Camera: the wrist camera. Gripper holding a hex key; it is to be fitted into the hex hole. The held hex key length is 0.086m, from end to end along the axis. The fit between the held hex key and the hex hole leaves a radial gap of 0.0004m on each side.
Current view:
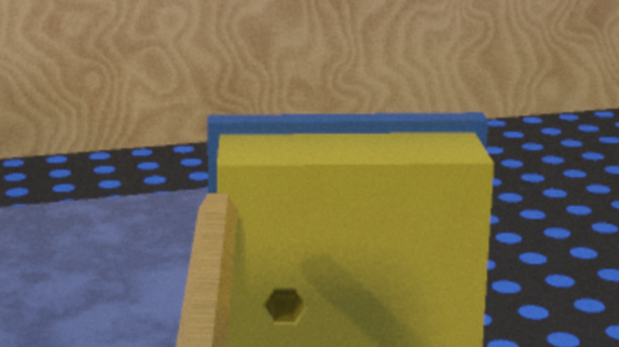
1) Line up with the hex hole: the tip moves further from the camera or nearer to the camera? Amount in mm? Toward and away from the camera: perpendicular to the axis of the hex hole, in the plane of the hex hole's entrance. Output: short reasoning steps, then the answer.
Tip at (218, 208), hex hole at (284, 307)
Gap along the axis ≈ 11.5 mm
Pushed straight in, it lands at (220, 182)
Its miss has a component of 124.2 px nearer to the camera
Scale that way ≈ 5.61 px/mm
Offset = 124.2 / 5.61 = 22.1 mm
=> Further, 22.1 mm
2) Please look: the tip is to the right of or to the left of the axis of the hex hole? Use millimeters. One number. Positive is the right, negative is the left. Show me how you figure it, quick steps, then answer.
Tip at (218, 208), hex hole at (284, 307)
Gap along the axis ≈ 11.5 mm
Pushed straight in, it lands at (220, 182)
Its miss has a component of 64.7 px to the left
Scale that way ≈ 6.08 px/mm
Offset = 64.7 / 6.08 = 10.6 mm
=> -10.6
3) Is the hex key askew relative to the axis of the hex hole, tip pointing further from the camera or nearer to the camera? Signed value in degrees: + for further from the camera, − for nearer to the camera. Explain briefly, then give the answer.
Tip at (218, 208)
30 mm back along its center line: (206, 300)
If it were straight, that would be at (211, 293)
The difference has a component of 7.7 px further from the camera
At about 7.16 px/mm, that's 7.7 / 7.16 = 1.1 mm
Its rear end leans asin(1.1 / 30) = 2° that way, so its tip points nearer to the camera
=> -2
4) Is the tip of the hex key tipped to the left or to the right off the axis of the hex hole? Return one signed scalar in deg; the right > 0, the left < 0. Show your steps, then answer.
Tip at (218, 208)
30 mm back along its center line: (206, 300)
If it were straight, that would be at (211, 293)
The difference has a component of 4.5 px to the left
At about 7.88 px/mm, that's 4.5 / 7.88 = 0.6 mm
Its rear end leans asin(0.6 / 30) = 1° that way, so its tip points to the right
=> 1
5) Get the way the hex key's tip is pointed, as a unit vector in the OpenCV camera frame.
[0.04, -0.36, 0.93]
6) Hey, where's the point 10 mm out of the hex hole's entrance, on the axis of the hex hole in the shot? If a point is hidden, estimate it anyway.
(286, 334)
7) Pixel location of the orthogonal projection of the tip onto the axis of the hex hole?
(286, 339)
